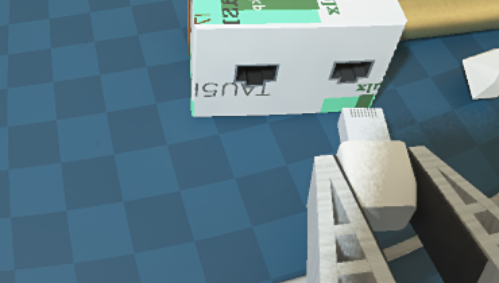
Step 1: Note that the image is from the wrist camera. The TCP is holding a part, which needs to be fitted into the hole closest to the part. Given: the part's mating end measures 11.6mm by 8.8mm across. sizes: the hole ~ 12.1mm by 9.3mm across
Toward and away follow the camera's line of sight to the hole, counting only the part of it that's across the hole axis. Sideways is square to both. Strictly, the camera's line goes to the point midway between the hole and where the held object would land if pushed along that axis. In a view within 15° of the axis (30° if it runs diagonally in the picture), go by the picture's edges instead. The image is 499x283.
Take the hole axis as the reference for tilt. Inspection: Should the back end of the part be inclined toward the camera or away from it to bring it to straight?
The back end should be inclined 12° away from the camera.
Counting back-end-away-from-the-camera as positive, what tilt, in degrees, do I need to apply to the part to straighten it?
12 degrees
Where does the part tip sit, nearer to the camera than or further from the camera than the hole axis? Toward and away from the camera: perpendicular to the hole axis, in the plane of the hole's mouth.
Nearer
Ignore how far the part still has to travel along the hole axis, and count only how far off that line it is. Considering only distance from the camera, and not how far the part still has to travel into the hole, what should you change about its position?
Move it farther from the camera
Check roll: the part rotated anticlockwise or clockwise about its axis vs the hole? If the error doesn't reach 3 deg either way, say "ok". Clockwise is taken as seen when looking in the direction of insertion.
ok
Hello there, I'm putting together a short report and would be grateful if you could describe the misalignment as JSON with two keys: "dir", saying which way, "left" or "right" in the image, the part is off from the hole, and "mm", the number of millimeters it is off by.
{"dir": "left", "mm": 1.7}
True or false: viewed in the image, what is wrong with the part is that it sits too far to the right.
False
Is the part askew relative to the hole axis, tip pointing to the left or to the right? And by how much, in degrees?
Right, 2 deg
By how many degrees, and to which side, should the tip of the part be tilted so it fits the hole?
2° to the left
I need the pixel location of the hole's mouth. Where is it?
(351, 70)
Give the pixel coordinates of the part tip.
(359, 115)
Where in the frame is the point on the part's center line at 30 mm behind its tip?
(377, 201)
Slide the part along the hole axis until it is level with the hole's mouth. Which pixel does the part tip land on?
(343, 62)
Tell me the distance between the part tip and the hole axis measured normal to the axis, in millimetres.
5.1 mm
